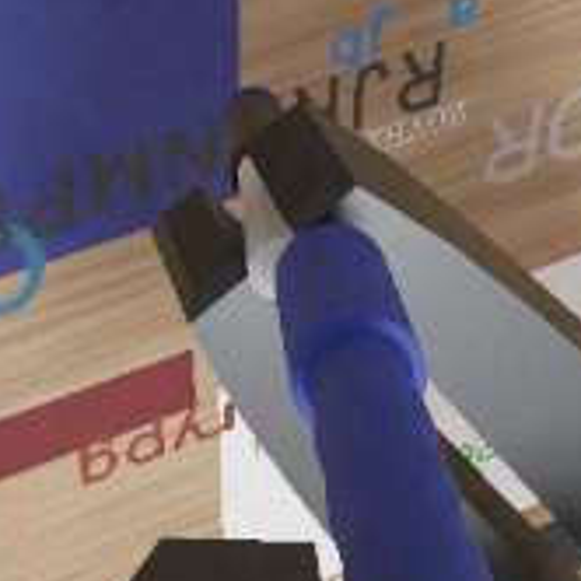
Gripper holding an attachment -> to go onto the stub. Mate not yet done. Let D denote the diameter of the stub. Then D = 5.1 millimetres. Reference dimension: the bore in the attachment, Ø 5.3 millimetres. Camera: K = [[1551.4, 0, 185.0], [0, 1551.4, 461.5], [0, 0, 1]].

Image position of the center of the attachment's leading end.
(330,278)
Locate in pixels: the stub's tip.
(279,269)
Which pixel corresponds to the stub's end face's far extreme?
(286,299)
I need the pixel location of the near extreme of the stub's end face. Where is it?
(272,239)
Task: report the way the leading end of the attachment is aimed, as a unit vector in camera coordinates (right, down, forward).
[0.00, -0.40, 0.92]
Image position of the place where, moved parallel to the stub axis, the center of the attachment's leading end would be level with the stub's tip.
(330,275)
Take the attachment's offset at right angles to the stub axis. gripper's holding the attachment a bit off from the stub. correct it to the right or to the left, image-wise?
to the left
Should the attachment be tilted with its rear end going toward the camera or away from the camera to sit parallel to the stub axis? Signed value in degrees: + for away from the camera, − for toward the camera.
-2
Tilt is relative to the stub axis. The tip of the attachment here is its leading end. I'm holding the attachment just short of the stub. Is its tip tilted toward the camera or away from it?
Toward the camera.
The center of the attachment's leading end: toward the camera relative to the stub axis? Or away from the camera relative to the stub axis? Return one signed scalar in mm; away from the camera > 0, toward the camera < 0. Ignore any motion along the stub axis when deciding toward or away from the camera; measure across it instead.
1.5
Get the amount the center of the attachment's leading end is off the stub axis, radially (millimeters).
4.1 mm
